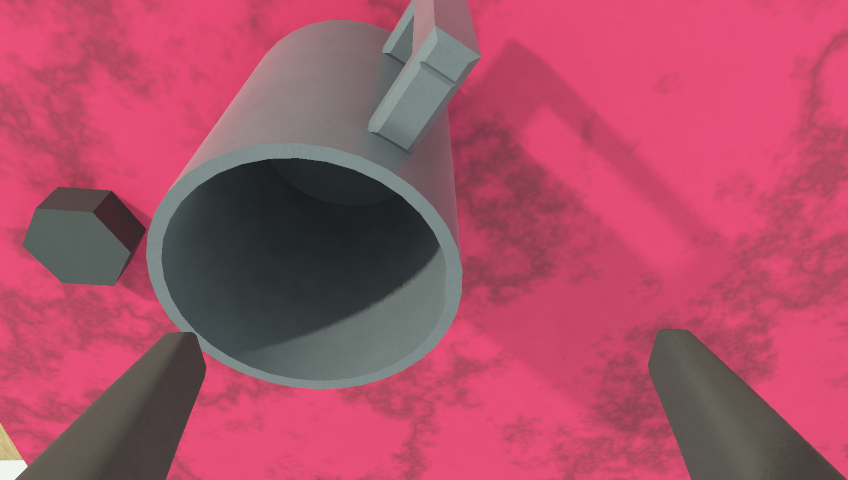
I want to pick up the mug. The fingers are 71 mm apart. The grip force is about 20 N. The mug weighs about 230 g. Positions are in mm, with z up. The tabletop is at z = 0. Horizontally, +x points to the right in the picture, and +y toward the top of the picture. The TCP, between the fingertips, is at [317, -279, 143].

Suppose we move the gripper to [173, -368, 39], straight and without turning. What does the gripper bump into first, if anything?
The mug
